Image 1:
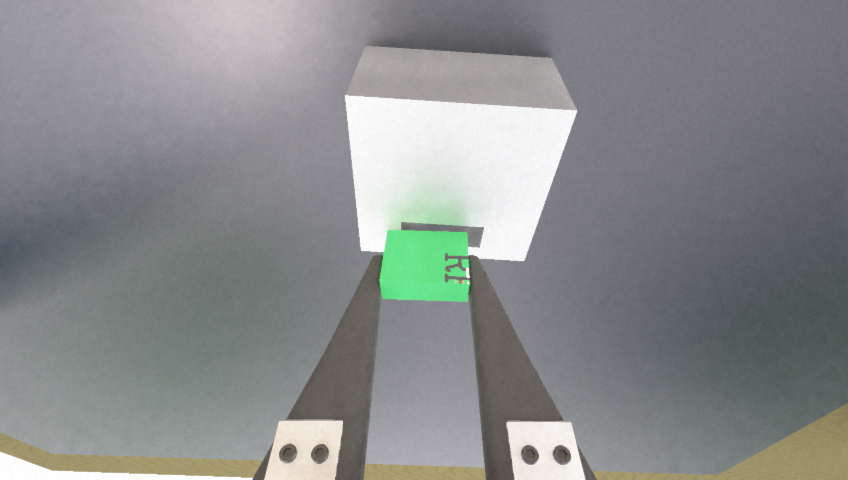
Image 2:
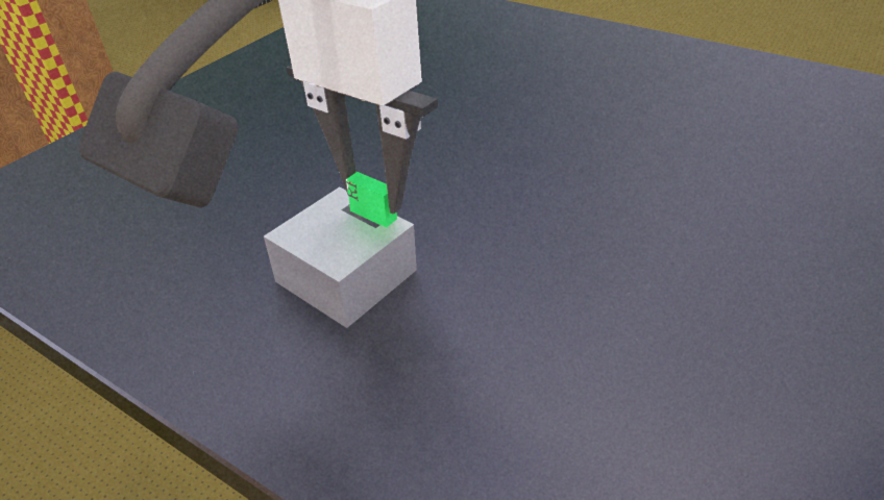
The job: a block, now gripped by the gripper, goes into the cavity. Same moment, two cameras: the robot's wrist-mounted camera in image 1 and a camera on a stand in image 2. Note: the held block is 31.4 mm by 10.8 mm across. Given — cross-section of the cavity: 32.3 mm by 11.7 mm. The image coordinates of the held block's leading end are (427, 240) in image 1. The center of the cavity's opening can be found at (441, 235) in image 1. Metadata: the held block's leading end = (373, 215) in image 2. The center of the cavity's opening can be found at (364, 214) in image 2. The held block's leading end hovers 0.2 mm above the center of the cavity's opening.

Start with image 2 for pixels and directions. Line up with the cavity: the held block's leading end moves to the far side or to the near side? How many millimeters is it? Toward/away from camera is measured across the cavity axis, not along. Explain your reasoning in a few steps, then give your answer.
Image 2: leading end at (373, 215), cavity at (364, 214)
Image 1: leading end at (427, 240), cavity at (441, 235)
Let g be the gap along the axis, d the offset away from image 2's camera, and s the offset to the right in image 2
s ≈ 6.2 mm
In image 2 it looks -1.0 mm out along the axis: 0.79 g + 0.61 d - 0.01 s = -1.0
In image 1 it looks -5.8 mm across the axis (right is positive): 0.69 d - 0.72 s = -5.8
Solving: g = 0.3 mm, d = -1.9 mm
Answer: 1.9 mm to the far side
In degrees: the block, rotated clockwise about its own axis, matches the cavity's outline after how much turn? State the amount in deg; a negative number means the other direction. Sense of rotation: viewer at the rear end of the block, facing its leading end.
3
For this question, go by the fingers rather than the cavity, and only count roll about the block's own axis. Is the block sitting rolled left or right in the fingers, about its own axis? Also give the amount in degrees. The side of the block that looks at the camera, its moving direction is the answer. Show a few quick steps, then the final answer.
Across its leading end, its midline runs from (355, 207) to (392, 223)
Square in the fingers, that would run from (355, 207) to (392, 223)
So it's rolled about 0°
Answer: 0°
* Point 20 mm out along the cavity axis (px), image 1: (440, 274)
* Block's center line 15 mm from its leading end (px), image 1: (425, 269)
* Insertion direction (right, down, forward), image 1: [0.04, -0.71, 0.70]
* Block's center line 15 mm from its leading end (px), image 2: (371, 196)
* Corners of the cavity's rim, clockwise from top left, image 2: (340, 210), (352, 201), (388, 219), (375, 228)
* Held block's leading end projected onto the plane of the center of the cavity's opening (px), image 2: (373, 215)
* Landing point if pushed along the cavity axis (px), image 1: (427, 240)
